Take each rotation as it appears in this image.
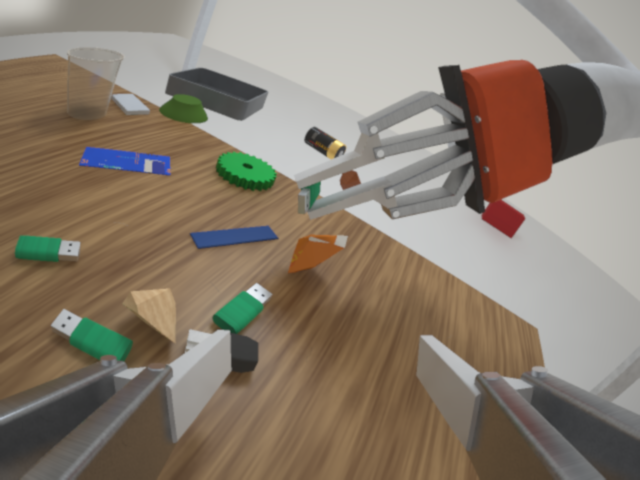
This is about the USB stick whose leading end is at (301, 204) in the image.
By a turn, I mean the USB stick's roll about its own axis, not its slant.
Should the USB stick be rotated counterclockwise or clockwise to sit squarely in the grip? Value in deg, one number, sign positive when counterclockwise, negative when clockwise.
20
